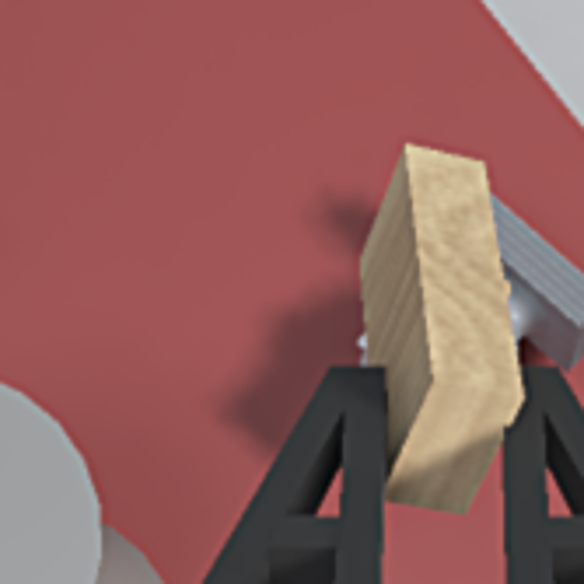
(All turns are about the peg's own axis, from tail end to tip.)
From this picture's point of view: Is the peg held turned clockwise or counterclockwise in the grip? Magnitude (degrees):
Clockwise, 19°
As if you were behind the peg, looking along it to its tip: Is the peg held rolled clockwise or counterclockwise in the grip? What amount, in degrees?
Clockwise, 19°
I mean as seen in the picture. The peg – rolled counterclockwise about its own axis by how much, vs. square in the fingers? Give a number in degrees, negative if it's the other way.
-19
